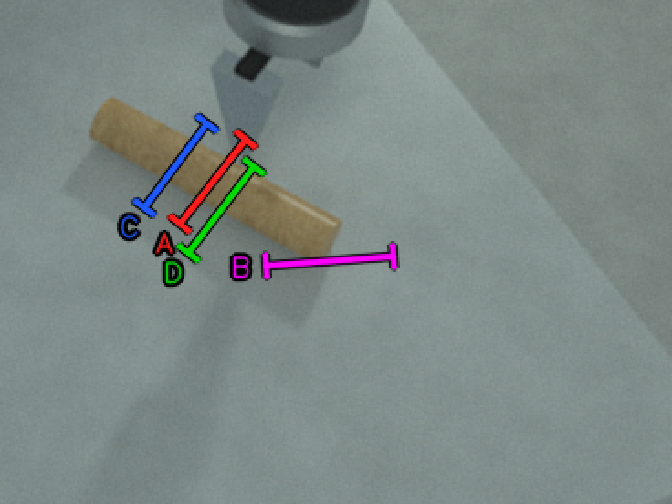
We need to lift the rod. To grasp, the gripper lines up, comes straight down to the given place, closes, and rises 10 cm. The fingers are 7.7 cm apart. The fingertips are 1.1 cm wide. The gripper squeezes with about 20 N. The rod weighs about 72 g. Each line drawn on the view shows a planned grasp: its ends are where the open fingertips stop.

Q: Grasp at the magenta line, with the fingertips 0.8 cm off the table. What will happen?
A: A finger catches its edge, and pushes it aside.
